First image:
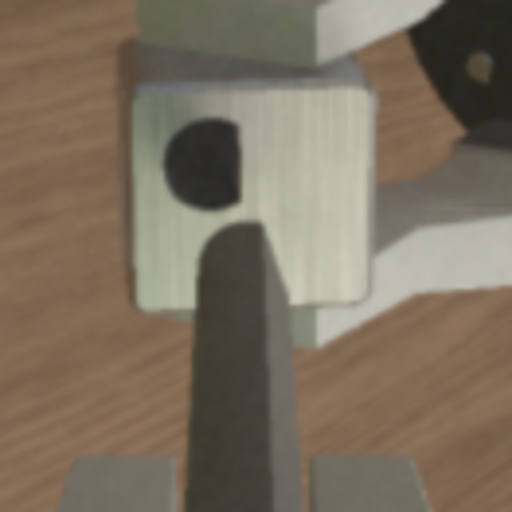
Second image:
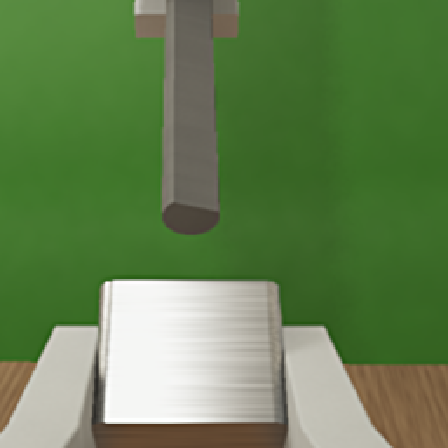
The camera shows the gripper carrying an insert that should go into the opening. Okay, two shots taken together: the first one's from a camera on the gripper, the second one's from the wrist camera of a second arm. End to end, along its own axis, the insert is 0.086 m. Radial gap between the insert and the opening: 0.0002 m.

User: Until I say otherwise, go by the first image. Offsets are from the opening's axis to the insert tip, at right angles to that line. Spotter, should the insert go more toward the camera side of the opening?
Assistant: Yes

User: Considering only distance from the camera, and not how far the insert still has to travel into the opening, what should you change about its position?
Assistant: Move it closer to the camera

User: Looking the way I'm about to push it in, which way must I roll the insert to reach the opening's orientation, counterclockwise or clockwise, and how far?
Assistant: Clockwise, 18°.

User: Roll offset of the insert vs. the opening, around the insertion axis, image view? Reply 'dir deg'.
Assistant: ccw 18

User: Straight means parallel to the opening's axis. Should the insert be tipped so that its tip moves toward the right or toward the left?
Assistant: Its tip should move toward the left.

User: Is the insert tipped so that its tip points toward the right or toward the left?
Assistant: Its tip points toward the right.
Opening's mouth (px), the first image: [211, 165]
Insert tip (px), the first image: [248, 268]
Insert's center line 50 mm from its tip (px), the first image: [251, 504]
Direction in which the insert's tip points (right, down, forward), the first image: [0.01, -0.28, 0.96]
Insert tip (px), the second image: [190, 217]
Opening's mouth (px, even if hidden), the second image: [215, 332]
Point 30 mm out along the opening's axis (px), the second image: [212, 185]
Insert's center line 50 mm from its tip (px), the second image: [188, 37]
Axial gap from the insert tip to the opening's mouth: 22 mm
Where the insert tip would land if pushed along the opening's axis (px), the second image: [190, 327]
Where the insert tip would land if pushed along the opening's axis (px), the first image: [227, 199]

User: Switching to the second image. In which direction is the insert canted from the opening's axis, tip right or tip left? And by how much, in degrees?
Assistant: Right, 1°

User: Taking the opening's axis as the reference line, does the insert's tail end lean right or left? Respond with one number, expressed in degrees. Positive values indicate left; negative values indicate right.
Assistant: 1

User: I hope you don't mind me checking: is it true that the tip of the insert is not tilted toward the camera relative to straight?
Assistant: No

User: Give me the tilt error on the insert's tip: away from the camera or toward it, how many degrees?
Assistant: Toward the camera, 6°

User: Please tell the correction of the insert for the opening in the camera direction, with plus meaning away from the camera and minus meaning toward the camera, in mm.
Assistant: +2 mm
